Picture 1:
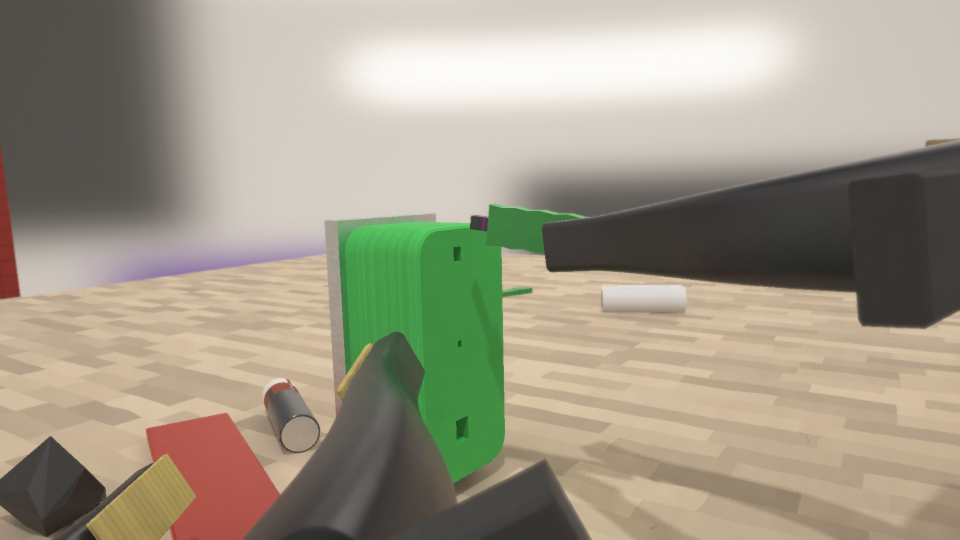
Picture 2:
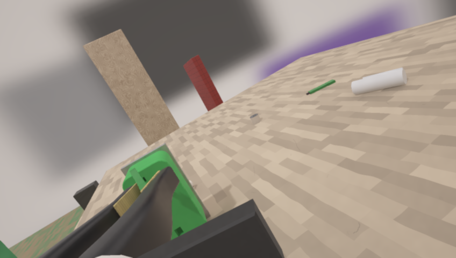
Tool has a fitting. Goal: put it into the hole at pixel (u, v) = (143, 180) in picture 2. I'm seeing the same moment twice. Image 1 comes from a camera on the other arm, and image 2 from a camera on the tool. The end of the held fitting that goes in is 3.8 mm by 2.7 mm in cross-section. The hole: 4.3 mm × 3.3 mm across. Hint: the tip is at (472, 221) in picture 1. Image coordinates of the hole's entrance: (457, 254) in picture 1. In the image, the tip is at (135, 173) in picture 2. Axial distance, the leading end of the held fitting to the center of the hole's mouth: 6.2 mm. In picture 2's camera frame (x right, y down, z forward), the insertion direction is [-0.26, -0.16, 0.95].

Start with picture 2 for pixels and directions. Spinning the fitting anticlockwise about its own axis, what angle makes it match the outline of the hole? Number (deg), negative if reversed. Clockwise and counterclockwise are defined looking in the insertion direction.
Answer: -1

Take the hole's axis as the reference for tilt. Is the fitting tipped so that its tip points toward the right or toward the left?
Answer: Its tip points toward the left.

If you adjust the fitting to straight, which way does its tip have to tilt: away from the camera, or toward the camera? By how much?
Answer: Toward the camera, 6 degrees

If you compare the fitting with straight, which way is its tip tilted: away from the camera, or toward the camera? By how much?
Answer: Away from the camera, 6 degrees

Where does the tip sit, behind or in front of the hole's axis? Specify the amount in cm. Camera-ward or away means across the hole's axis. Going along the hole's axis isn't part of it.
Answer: In front, 0.62 cm
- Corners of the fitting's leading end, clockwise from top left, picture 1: (470, 215), (474, 214), (473, 228), (469, 229)
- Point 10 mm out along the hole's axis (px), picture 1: (484, 256)
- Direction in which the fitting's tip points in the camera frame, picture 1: [-0.92, -0.16, 0.37]
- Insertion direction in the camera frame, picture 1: [-0.79, -0.07, 0.61]
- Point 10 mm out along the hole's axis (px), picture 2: (142, 185)
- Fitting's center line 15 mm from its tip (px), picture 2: (139, 179)
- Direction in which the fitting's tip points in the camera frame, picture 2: [-0.52, -0.14, 0.84]
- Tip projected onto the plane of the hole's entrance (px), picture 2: (136, 170)
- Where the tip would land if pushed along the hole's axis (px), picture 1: (455, 221)

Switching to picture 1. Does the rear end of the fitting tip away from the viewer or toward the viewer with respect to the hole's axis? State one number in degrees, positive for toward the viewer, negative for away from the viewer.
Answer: -16

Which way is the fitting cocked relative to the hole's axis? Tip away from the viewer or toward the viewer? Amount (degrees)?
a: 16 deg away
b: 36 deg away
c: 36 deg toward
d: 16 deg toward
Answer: d
